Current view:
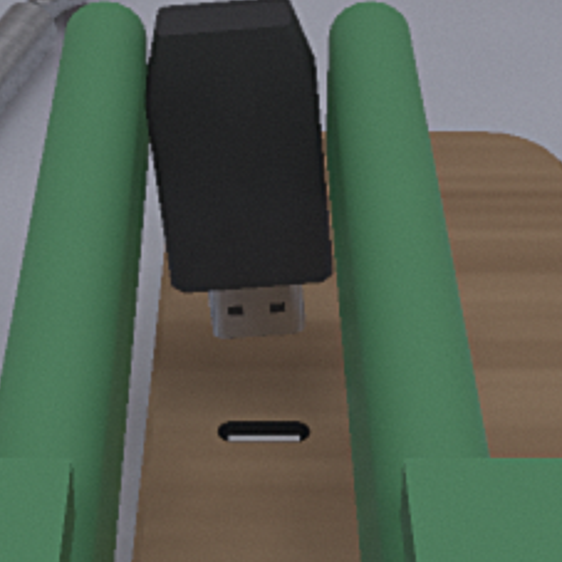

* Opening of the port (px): (263,431)
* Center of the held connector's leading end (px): (259,329)
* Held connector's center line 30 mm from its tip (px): (226,41)
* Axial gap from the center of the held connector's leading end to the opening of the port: 13.4 mm
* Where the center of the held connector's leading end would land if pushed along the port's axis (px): (261,443)
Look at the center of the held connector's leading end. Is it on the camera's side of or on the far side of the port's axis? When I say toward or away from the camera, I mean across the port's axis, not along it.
Camera's side
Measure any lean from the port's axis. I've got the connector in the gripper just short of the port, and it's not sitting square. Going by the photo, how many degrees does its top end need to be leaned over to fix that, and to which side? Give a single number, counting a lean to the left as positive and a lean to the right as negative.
-4°
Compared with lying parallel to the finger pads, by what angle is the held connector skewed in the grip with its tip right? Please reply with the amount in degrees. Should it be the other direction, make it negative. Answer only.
5
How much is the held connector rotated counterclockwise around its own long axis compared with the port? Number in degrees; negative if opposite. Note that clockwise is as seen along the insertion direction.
1
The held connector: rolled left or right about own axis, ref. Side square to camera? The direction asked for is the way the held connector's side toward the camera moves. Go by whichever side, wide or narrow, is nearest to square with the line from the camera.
Left
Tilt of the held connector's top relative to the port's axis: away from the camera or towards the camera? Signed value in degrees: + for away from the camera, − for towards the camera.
-2
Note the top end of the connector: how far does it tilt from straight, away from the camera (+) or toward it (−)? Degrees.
-2°
